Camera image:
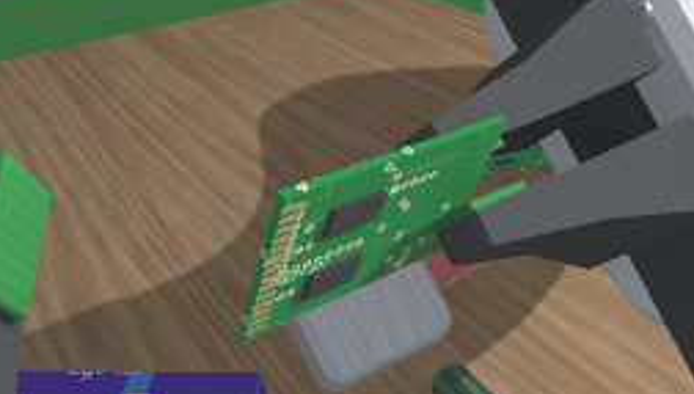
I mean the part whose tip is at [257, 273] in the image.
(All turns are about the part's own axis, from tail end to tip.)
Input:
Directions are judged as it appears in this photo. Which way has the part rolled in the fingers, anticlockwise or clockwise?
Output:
anticlockwise

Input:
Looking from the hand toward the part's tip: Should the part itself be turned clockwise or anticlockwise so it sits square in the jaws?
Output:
anticlockwise

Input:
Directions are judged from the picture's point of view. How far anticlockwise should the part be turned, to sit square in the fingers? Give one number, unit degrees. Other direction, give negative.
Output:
-26

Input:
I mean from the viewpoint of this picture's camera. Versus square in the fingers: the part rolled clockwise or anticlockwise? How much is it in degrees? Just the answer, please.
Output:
anticlockwise, 26 degrees
